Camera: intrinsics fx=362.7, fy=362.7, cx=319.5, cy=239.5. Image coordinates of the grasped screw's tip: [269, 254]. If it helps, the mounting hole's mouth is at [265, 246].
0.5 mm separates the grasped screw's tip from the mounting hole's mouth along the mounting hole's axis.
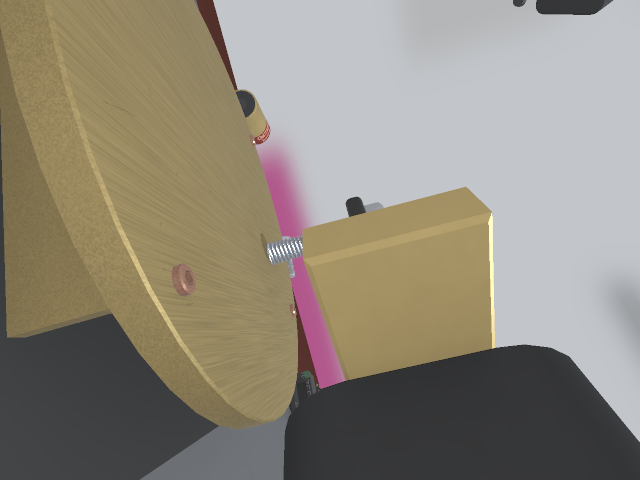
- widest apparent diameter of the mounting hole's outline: 27 px
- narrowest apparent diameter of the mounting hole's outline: 5 px
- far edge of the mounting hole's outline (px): [267, 245]
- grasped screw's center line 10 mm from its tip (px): [298, 246]
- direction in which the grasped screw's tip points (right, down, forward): [-0.97, 0.26, 0.00]
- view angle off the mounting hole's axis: 79 degrees
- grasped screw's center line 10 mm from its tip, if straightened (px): [297, 246]
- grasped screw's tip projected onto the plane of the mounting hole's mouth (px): [267, 254]
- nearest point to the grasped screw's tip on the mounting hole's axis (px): [266, 245]
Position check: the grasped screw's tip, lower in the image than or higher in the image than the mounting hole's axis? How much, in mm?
lower, 3 mm
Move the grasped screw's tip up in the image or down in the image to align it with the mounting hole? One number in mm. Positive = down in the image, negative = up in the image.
-3
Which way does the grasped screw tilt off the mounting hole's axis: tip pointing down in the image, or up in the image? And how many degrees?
up, 1 degree
